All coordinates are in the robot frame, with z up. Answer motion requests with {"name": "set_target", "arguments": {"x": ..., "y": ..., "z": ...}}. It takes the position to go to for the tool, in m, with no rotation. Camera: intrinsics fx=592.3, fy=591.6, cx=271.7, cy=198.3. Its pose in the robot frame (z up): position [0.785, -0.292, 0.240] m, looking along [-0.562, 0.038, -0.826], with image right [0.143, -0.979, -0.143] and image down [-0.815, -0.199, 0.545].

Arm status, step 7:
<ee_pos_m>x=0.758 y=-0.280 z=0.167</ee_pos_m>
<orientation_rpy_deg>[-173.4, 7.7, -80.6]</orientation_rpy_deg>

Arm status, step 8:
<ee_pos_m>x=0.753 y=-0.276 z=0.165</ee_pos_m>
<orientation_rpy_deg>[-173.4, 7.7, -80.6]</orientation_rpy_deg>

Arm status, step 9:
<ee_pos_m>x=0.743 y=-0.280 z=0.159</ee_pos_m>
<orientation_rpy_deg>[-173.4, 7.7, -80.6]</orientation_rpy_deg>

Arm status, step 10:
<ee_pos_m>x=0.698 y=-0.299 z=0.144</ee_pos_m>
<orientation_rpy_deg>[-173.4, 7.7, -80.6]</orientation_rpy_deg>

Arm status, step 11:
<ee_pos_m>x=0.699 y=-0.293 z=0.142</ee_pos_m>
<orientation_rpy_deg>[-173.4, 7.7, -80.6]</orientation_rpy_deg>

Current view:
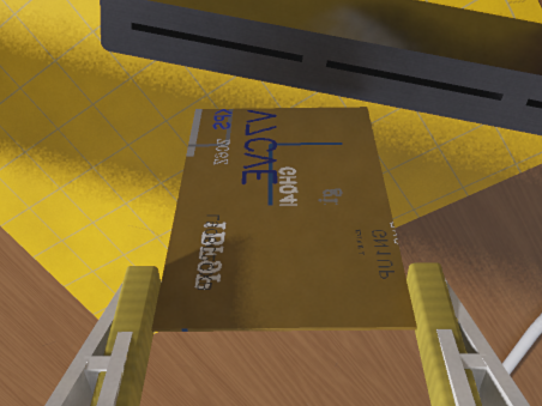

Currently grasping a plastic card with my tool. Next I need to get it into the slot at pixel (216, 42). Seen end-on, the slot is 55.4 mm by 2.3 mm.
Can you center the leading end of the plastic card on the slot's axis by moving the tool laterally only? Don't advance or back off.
{"name": "set_target", "arguments": {"x": 0.713, "y": -0.269, "z": 0.142}}

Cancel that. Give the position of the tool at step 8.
x=0.753 y=-0.276 z=0.165
